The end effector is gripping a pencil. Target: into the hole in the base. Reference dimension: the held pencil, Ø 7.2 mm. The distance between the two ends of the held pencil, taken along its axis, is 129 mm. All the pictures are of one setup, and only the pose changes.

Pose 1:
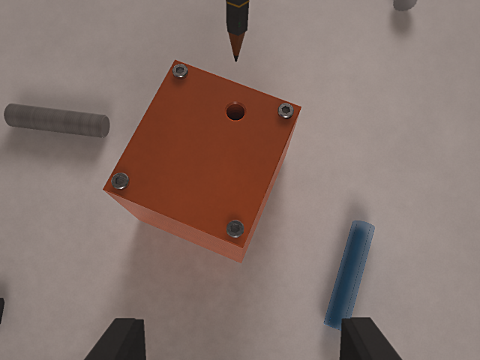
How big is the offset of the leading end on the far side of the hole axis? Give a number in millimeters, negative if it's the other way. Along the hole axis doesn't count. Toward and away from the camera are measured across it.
4.9
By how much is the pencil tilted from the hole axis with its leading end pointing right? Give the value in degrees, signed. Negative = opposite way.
-1
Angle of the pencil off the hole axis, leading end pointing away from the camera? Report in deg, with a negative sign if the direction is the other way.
-1
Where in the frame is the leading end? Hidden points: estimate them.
x=236, y=61

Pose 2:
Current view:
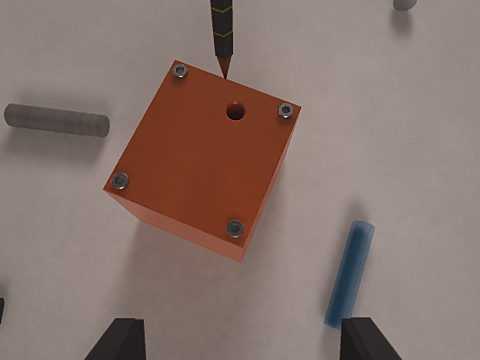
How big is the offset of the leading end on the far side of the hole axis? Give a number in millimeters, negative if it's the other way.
6.3
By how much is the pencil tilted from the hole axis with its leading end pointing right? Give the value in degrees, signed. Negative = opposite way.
0
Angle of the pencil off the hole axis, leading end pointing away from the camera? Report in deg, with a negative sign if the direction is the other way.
1
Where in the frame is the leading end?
x=225, y=78

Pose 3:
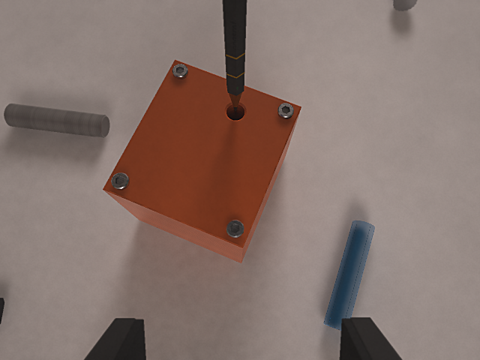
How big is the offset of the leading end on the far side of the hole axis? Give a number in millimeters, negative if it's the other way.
0.0
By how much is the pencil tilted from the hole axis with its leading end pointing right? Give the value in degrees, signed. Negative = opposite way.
0
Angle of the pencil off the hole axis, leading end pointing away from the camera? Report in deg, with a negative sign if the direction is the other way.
0
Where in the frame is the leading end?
x=235, y=110

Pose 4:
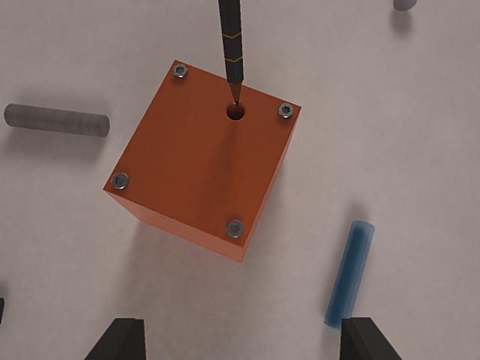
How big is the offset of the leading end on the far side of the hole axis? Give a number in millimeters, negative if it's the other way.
1.3
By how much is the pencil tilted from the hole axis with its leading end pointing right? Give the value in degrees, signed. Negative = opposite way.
3
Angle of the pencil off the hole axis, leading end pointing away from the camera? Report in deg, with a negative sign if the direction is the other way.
-8
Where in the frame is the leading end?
x=237, y=105

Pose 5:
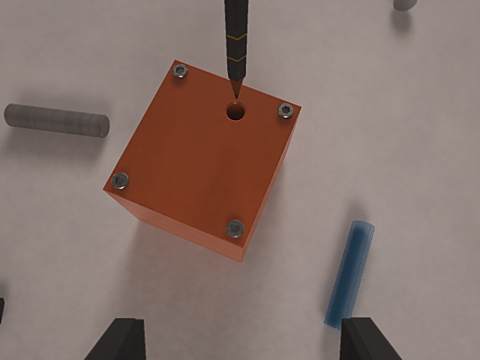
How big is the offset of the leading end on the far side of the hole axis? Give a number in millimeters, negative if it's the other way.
1.3
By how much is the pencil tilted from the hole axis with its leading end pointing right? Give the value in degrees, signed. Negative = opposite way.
0
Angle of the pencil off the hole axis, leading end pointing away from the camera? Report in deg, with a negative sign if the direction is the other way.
0
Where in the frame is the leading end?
x=236, y=98

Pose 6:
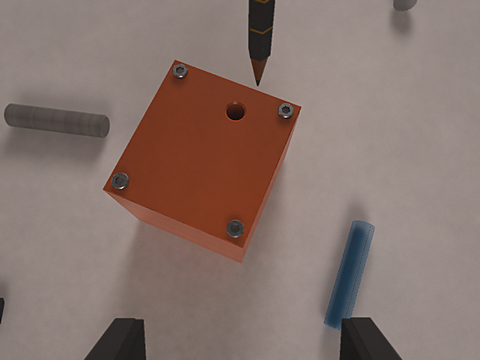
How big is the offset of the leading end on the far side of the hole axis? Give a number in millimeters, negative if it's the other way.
-5.4
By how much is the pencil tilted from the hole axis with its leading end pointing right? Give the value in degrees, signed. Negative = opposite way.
1
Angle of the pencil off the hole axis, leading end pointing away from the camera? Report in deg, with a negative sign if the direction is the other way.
-2
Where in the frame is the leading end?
x=257, y=85
